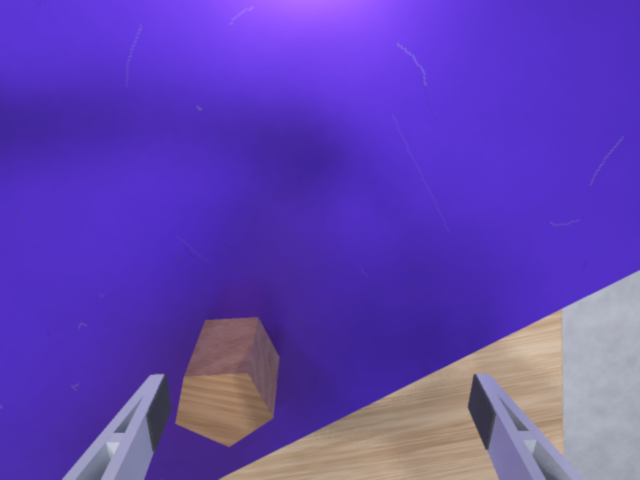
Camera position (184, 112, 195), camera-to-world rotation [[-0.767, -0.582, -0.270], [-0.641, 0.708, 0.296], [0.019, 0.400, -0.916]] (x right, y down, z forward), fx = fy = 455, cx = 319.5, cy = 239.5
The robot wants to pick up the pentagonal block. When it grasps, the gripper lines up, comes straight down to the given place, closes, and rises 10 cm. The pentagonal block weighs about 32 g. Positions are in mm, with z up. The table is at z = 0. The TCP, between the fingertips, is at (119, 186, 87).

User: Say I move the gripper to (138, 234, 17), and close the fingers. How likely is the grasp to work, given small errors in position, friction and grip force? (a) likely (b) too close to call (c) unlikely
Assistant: b
